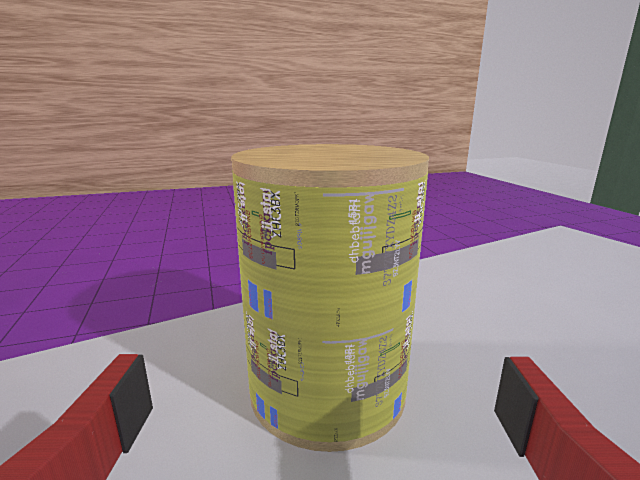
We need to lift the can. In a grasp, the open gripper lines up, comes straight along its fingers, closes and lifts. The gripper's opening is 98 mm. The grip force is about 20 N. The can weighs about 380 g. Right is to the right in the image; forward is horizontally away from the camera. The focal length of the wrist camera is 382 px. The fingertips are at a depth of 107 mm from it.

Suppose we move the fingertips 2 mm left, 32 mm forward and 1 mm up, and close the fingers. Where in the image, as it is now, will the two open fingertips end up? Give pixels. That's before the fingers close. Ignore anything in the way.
(181, 319) and (455, 320)

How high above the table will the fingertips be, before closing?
56 mm

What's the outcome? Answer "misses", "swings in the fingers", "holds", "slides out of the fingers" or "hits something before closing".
slides out of the fingers

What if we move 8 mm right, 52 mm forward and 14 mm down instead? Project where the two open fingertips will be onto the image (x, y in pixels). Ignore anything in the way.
(223, 324) and (457, 325)

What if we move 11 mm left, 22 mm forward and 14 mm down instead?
(149, 370) and (432, 372)

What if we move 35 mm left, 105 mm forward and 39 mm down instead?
(175, 310) and (346, 311)

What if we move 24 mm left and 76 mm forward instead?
(165, 269) and (374, 270)

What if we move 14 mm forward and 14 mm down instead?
(172, 386) and (473, 388)

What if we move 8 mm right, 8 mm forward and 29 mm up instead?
(174, 277) and (532, 279)

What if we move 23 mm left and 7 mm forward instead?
(82, 366) and (412, 368)
